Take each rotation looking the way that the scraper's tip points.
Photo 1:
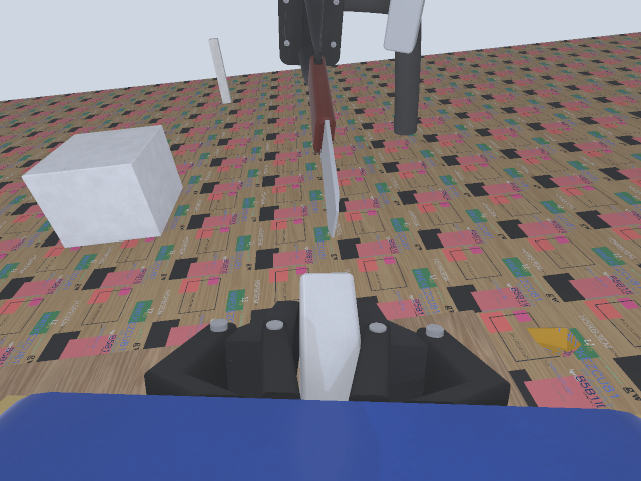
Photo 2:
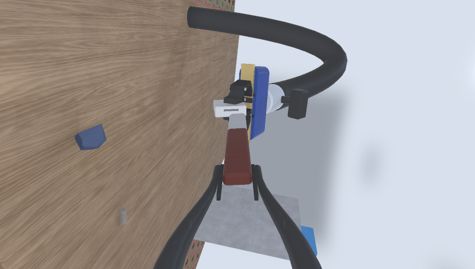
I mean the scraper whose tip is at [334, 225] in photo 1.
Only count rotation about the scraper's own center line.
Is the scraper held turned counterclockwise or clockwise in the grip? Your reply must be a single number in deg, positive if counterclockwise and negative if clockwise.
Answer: 3
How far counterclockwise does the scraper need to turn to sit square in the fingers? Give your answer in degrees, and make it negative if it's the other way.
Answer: -3
